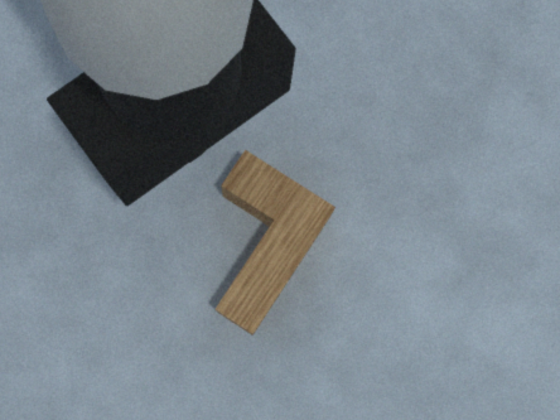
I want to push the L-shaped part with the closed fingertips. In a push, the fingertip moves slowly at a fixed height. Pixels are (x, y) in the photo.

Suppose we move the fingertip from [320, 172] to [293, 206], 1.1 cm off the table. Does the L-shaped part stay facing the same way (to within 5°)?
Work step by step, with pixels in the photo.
In the photo, it goes mostly down.
The center of mass is at [270, 239].
The push's line passes through the center of mass.
Pushing down, through the center of mass, slides it with almost no turn.
Answer: Yes.
